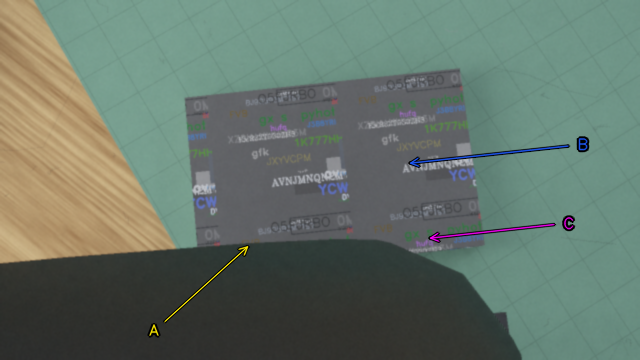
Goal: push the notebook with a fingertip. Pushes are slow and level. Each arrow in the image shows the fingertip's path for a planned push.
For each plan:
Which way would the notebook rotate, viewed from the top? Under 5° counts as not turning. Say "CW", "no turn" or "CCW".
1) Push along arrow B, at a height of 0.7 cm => no turn
